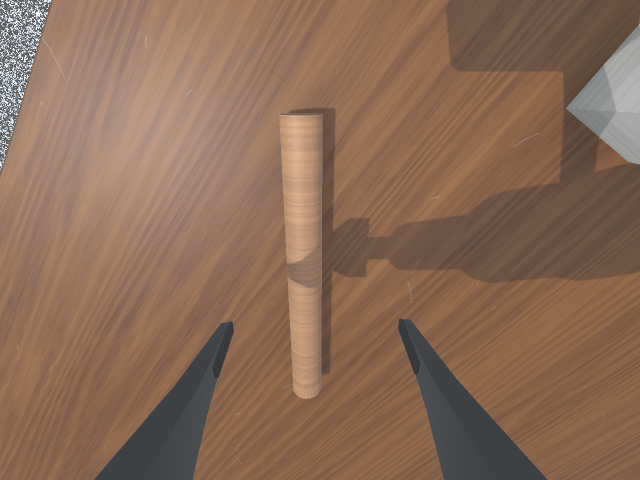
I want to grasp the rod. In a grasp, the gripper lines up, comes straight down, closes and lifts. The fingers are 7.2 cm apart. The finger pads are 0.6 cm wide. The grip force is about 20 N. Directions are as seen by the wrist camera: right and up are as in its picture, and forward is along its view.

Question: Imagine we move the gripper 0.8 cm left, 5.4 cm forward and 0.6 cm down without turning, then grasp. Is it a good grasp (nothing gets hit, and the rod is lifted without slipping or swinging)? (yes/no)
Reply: yes

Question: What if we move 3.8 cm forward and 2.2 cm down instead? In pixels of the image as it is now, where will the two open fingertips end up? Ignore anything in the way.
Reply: (252, 346) and (381, 344)
